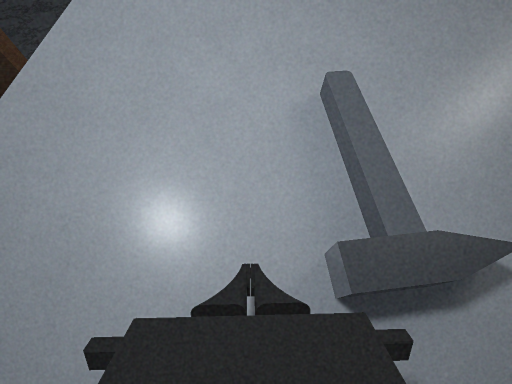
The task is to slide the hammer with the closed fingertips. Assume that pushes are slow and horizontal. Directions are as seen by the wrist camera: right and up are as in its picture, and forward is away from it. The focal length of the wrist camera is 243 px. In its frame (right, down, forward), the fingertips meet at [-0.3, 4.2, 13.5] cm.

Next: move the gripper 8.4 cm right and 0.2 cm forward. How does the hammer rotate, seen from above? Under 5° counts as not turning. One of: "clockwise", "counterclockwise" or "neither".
counterclockwise
